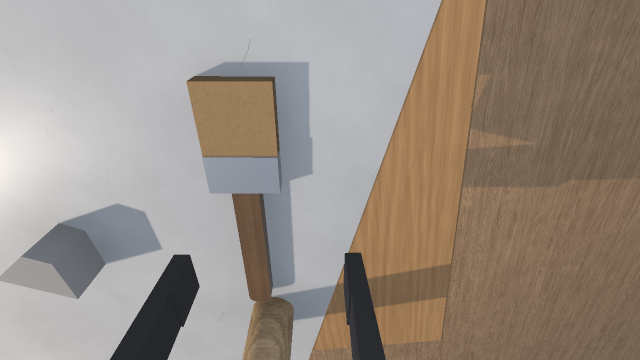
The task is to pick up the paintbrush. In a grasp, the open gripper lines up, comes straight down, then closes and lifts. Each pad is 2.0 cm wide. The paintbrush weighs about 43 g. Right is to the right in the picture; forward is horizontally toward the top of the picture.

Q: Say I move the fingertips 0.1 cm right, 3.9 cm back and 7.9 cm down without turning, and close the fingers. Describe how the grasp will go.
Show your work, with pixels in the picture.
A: Open fingertips: [245, 224] and [334, 223]
Their height above the table: 0.7 cm
Way in: a finger hits the paintbrush at [241, 217].
Answer: A finger hits the paintbrush on the way in.
